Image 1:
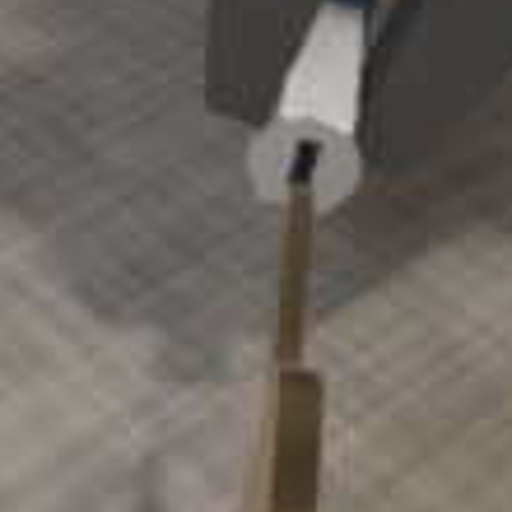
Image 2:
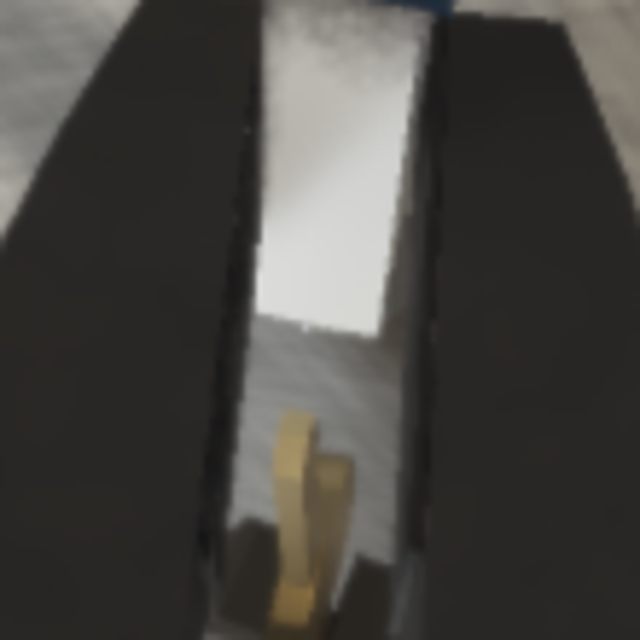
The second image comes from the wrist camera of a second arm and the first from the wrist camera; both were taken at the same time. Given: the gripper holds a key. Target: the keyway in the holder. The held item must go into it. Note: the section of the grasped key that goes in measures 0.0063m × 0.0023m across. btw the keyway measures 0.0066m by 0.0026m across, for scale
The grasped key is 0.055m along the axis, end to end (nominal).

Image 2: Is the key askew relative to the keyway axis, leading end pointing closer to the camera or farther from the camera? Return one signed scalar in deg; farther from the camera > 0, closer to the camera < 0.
-6

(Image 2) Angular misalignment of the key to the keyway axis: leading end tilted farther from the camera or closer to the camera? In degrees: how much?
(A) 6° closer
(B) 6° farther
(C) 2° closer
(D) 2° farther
A

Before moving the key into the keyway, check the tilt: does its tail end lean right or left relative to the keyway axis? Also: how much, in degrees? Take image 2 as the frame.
Right, 3°

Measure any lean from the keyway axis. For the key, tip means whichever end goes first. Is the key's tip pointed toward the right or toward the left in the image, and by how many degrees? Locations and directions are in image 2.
Toward the left, 3°

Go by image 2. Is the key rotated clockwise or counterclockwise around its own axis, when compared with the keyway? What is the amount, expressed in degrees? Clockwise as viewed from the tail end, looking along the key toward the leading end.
Counterclockwise, 2°

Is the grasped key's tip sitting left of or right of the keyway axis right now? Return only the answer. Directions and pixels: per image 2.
Left

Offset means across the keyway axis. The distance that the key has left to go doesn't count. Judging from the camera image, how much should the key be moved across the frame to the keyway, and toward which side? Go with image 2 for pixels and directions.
1.6 mm toward the right

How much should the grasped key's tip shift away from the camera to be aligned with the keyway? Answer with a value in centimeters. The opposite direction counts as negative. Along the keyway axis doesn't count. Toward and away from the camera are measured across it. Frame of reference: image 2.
0.53

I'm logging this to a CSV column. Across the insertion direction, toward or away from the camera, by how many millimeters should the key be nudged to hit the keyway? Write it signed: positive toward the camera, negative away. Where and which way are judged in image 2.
-5.3

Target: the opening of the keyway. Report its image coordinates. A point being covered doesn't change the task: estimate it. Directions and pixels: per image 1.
(303, 165)

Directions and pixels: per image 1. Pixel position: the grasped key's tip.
(298, 193)

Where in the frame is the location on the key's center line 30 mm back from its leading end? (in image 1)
(277, 422)

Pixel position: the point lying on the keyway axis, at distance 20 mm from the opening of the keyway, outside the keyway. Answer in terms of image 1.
(289, 270)

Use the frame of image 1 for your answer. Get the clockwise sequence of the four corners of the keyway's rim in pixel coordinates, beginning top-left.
(299, 137), (323, 143), (307, 192), (284, 186)

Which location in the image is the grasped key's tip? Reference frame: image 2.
(295, 422)

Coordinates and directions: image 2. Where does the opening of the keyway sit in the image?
(333, 251)

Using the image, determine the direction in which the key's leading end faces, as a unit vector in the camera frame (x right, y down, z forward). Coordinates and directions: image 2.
[0.02, -0.55, -0.84]

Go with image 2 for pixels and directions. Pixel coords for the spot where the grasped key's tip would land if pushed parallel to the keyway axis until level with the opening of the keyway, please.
(303, 317)

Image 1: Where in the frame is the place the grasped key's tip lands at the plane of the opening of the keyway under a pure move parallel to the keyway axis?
(308, 121)

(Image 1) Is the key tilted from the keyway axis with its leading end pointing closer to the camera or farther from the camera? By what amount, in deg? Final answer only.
Closer, 6°
